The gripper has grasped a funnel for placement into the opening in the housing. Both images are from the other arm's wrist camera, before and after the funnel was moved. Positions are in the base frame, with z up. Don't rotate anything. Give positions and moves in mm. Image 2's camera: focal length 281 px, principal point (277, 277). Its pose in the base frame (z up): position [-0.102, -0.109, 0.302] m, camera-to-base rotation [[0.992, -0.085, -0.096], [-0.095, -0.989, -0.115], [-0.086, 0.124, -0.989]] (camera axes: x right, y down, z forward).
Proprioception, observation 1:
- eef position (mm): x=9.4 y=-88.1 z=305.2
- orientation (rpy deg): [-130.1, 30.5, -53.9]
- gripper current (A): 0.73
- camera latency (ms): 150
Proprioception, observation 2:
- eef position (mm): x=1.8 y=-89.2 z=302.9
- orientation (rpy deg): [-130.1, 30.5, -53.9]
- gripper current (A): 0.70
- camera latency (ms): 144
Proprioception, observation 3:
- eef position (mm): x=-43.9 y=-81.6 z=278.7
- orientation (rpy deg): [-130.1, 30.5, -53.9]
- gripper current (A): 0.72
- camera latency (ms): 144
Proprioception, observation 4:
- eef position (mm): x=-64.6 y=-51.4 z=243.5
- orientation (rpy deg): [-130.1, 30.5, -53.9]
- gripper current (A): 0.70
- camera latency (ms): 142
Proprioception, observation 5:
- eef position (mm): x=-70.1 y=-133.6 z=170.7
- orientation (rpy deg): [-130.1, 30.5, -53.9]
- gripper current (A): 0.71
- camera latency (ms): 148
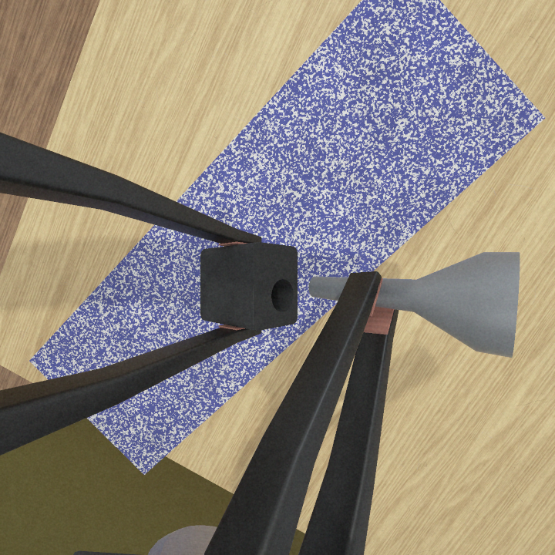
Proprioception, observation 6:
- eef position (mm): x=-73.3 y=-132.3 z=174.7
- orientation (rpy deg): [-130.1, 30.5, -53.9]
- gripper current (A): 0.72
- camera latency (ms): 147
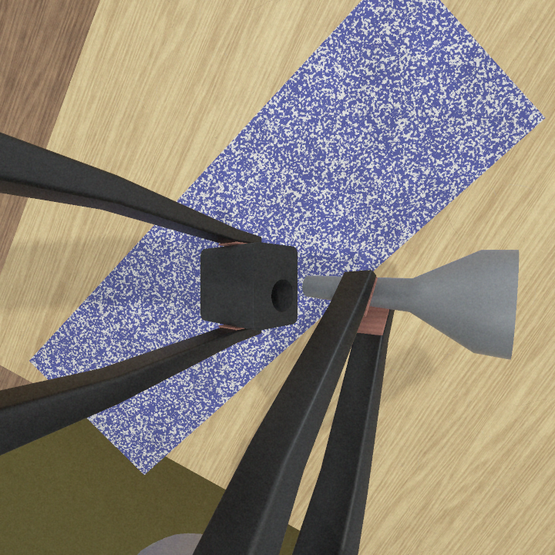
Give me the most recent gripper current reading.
0.72 A
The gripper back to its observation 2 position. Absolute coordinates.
x=1.8 y=-89.2 z=302.9
